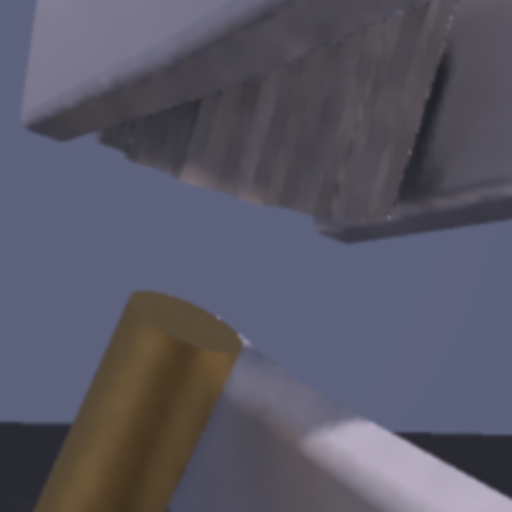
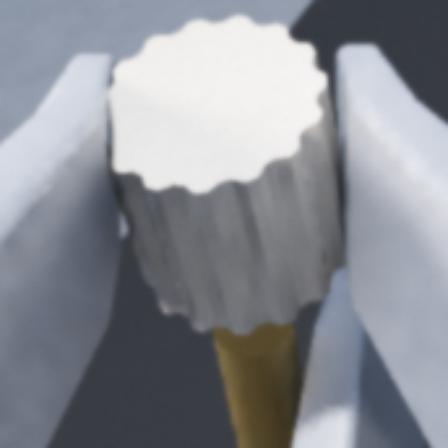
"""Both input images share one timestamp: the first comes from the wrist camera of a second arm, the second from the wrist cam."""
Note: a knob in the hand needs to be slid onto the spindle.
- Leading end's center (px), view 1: (239, 169)
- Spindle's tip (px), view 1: (186, 321)
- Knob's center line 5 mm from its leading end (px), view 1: (258, 103)
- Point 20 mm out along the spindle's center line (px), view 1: (300, 71)
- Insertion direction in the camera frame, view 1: [-0.37, 0.89, 0.25]
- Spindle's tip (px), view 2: (251, 319)
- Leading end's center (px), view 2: (248, 242)
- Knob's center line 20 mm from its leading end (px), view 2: (213, 112)
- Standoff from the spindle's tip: 11 mm
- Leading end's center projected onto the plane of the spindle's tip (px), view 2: (258, 295)
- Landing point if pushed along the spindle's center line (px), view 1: (177, 304)
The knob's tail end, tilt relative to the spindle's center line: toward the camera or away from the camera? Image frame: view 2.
Away
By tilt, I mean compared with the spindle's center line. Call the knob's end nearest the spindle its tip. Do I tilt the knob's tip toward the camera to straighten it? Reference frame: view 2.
No.
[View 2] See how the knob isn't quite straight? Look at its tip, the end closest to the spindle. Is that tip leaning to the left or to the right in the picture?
Right
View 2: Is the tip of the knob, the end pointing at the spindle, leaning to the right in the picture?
Yes
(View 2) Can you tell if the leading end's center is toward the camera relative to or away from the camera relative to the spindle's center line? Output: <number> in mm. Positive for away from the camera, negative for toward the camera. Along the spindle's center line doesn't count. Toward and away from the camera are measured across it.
3
